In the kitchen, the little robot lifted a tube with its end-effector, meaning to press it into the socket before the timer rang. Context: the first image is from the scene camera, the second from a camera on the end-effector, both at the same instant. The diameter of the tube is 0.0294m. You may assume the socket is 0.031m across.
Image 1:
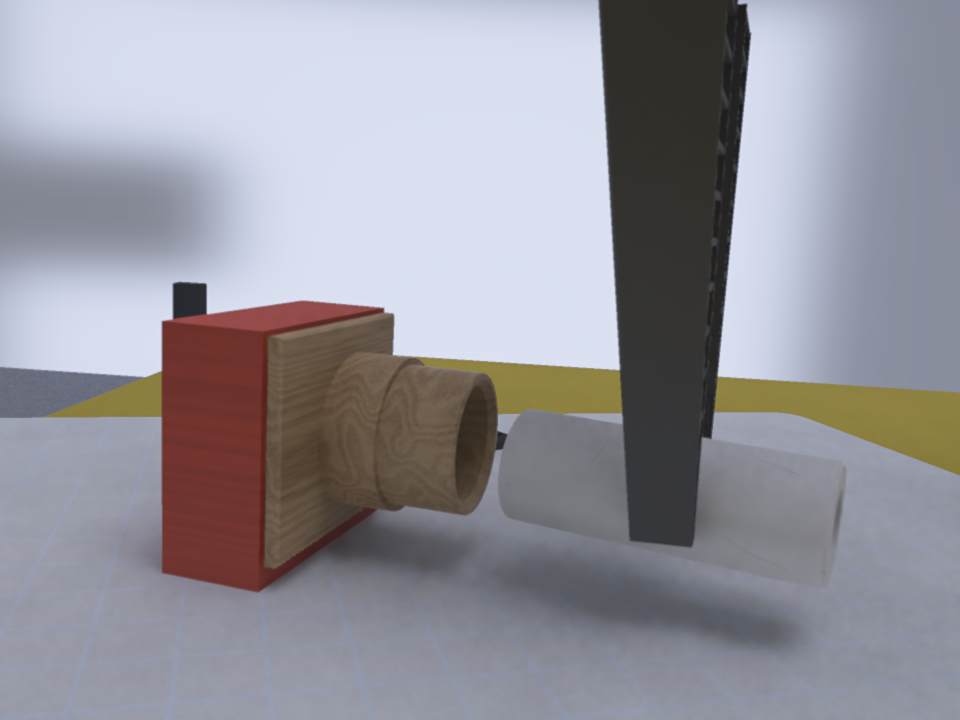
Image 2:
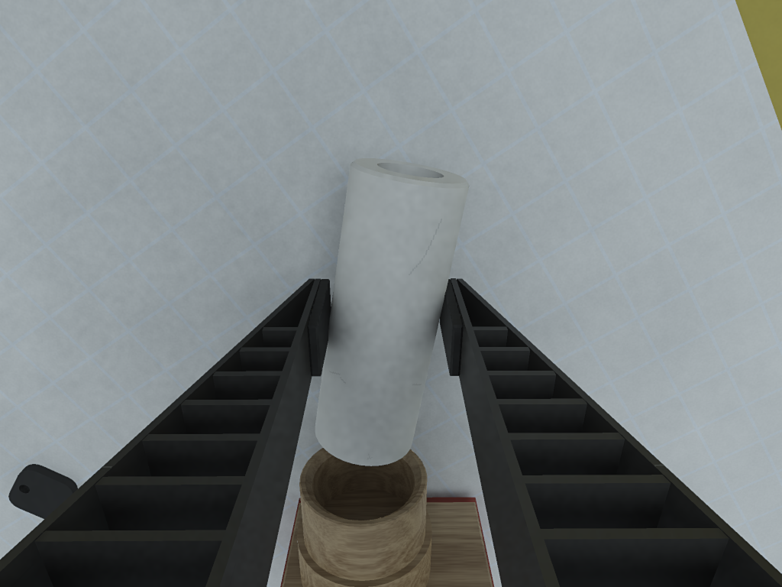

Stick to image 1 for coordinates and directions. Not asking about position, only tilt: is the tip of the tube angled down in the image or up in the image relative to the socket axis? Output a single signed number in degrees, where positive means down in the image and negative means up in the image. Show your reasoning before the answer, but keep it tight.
Tip at (522, 463)
50 mm back along its center line: (712, 501)
If it were straight, that would be at (717, 491)
The difference has a component of 10.4 px down in the image
At about 4.14 px/mm, that's 10.4 / 4.14 = 2.5 mm
Its tail end leans asin(2.5 / 50) = 3° that way, so its tip points up in the image
=> -3
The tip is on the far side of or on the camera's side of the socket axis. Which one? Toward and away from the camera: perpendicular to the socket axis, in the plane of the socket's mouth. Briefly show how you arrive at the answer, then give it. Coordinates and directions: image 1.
Image 1: tip at (522, 463), socket at (477, 443)
Image 2: tip at (364, 431), socket at (363, 475)
Let g be the gap along the axis, d the offset away from image 1's camera, and s the offset downward in image 1
s ≈ 3.6 mm
In image 1 it looks 12.7 mm out along the axis: 0.96 g + 0.29 d = 12.7
In image 2 it looks 0.4 mm across the axis (right is positive): -0.95 d + 0.33 s = 0.4
Solving: g = 13.0 mm, d = 0.8 mm
=> far side
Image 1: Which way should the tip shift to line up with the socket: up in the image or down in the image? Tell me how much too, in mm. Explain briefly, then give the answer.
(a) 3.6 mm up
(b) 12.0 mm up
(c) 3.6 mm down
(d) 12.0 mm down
Tip at (522, 463), socket at (477, 443)
Gap along the axis ≈ 13.0 mm
Pushed straight in, it lands at (476, 457)
Its miss has a component of 13.4 px down in the image
Scale that way ≈ 3.75 px/mm
Offset = 13.4 / 3.75 = 3.6 mm
=> a
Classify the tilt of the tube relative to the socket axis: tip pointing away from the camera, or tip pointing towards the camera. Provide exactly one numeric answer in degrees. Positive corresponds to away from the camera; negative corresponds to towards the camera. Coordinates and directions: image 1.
9
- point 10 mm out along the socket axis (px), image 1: (512, 448)
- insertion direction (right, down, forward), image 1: [-0.95, -0.10, 0.30]
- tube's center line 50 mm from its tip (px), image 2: (391, 276)
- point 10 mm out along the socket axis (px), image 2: (363, 448)
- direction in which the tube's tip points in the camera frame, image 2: [-0.16, 0.92, 0.37]
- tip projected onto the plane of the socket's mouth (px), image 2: (364, 466)
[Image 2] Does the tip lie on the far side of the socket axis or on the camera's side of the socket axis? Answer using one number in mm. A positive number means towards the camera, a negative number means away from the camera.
-3.6
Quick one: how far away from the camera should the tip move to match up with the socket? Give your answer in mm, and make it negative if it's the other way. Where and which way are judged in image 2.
-3.6
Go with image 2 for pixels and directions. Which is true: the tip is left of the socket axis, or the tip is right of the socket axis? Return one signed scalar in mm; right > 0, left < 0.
0.4
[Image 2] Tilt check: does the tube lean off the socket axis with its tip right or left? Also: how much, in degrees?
left, 9°
